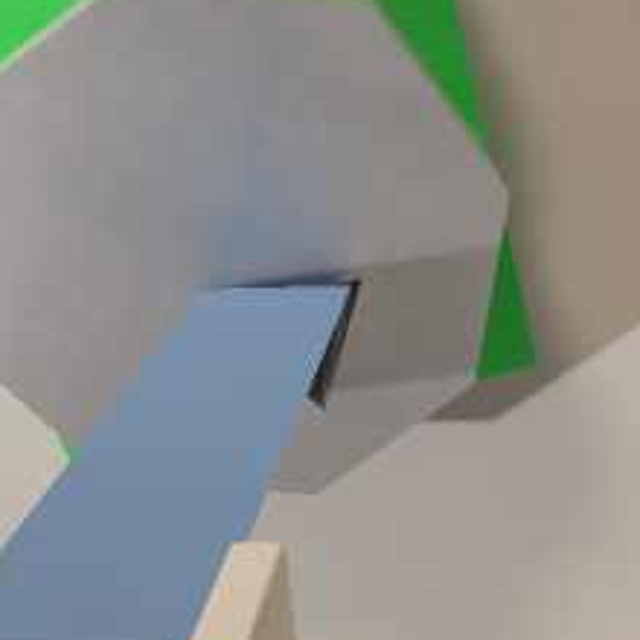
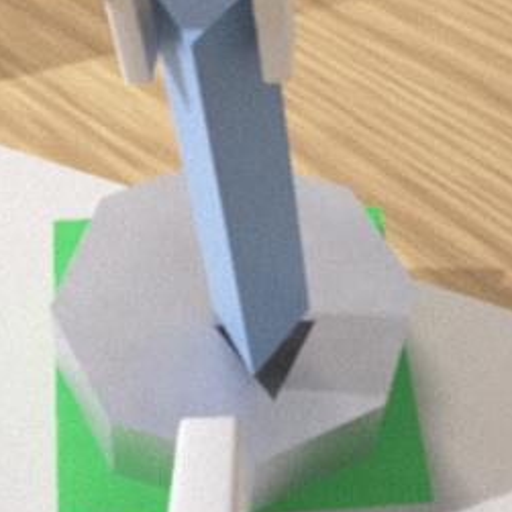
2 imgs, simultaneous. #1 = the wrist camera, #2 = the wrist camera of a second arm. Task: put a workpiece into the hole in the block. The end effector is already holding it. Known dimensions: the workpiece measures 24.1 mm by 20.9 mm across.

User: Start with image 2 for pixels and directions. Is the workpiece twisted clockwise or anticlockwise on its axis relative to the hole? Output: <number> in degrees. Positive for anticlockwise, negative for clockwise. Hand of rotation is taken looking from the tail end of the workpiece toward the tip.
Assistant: -11

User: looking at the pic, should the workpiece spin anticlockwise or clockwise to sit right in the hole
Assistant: anticlockwise

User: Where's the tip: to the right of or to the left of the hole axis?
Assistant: left

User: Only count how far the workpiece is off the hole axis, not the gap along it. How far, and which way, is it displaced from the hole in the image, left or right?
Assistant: 2.7 mm left

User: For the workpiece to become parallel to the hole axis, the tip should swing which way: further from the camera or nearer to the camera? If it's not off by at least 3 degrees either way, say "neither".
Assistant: further

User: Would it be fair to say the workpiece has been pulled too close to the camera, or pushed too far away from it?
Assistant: pushed

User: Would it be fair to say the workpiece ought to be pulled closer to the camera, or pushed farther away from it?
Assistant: pulled

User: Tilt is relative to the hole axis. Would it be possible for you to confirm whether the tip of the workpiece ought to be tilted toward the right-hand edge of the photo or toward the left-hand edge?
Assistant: It ought to be tilted toward the left-hand edge.

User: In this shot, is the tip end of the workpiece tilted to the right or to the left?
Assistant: It's tilted to the right.

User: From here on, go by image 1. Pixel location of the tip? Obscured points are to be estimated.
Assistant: x=281, y=327

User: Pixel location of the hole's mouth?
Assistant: x=299, y=336

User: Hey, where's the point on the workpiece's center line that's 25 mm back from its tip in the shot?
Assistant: x=252, y=383

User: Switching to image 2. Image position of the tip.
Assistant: x=259, y=330

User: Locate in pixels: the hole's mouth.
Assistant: x=268, y=348

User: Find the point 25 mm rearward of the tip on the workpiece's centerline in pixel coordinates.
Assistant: x=247, y=264

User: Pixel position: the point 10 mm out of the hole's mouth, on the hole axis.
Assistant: x=270, y=326

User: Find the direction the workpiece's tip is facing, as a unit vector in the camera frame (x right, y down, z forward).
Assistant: [0.07, 0.64, 0.77]

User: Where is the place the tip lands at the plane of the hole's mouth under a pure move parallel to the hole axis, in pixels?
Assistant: x=258, y=336

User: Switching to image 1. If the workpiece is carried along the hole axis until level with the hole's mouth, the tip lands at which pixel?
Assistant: x=281, y=320
